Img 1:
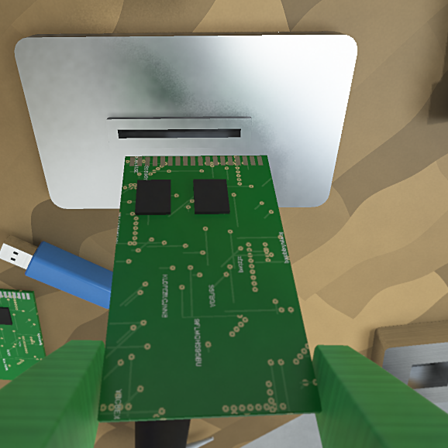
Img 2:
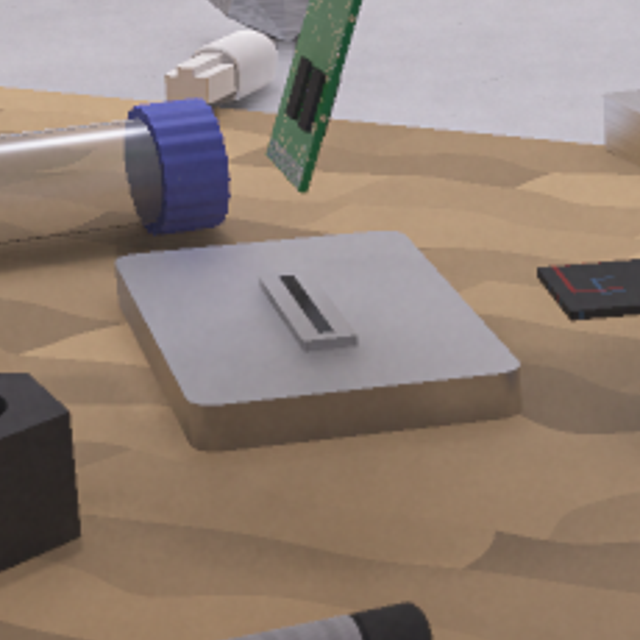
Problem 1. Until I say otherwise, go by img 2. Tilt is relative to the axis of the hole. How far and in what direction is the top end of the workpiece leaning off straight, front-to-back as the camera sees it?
6° away from the camera
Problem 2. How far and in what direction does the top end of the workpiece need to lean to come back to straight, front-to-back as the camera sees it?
6° toward the camera
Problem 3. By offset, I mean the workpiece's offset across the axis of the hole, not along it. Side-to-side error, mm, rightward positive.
-2.1 mm
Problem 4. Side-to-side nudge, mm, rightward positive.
2.1 mm
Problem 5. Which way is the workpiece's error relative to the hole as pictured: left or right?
Left
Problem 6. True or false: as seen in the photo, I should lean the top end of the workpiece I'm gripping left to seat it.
True
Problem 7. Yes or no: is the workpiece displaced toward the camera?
No
